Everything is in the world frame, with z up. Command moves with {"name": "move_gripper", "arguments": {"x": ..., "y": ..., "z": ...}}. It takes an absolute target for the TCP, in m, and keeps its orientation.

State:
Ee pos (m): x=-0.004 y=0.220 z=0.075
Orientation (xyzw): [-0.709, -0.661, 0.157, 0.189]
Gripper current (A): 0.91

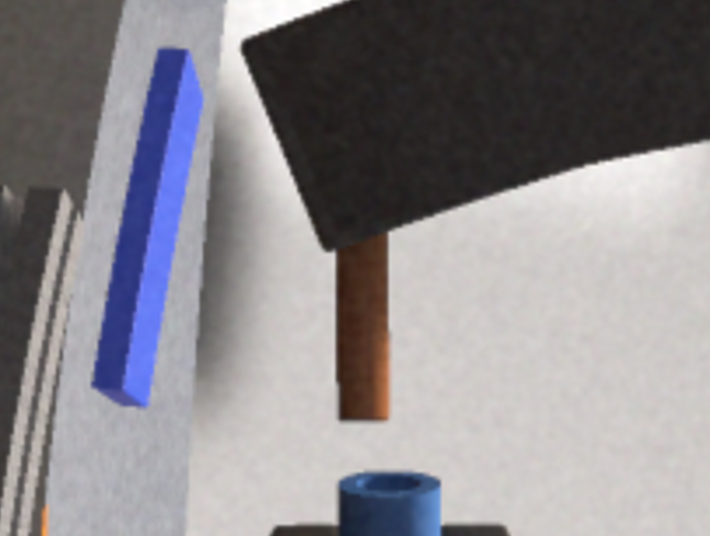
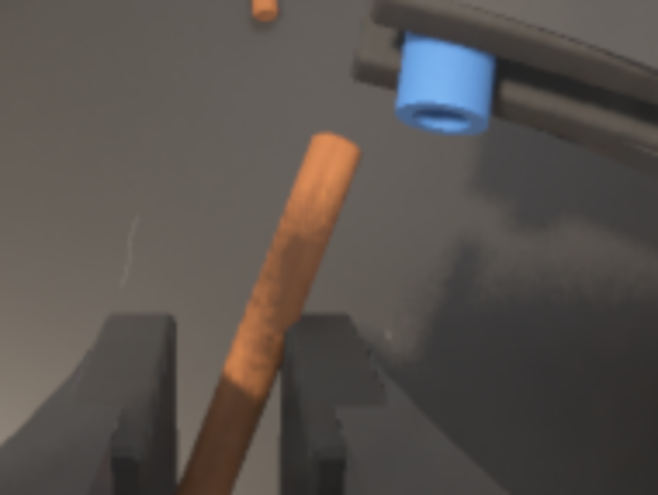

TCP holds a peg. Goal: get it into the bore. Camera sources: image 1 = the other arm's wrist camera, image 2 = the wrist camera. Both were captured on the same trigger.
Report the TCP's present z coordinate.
0.075
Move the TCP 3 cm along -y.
{"name": "move_gripper", "arguments": {"x": -0.004, "y": 0.190, "z": 0.075}}
